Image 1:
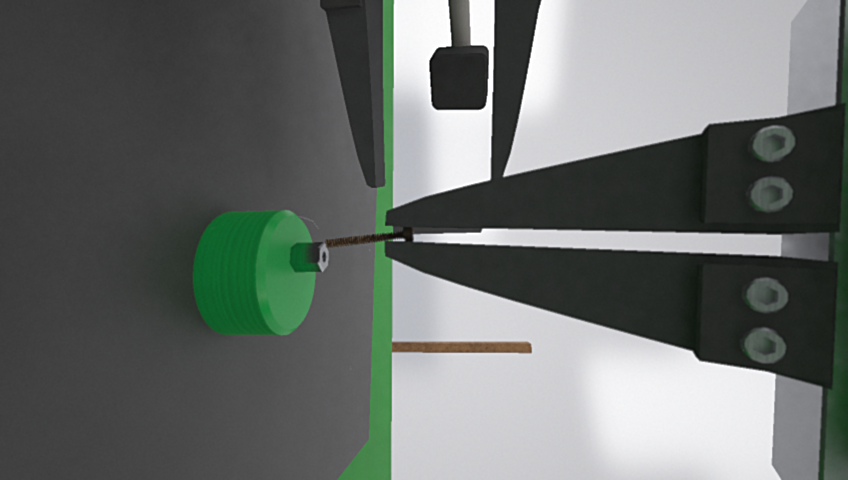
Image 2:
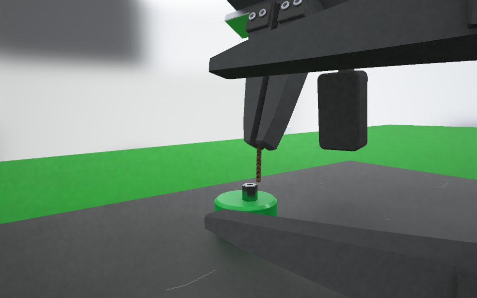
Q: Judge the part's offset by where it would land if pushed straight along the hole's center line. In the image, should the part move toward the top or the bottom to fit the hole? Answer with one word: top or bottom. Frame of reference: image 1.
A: bottom
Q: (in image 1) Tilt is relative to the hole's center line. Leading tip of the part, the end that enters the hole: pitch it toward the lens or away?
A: Away
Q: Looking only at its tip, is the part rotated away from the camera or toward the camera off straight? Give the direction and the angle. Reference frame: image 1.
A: Toward the camera, 5°
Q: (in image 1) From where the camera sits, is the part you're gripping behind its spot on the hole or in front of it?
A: In front
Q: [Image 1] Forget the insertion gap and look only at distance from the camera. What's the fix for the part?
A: Move it away from the camera.
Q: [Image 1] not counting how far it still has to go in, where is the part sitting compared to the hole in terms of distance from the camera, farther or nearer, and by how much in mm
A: nearer, 3 mm
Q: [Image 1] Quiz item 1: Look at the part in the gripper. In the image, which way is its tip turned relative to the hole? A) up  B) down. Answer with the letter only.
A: B
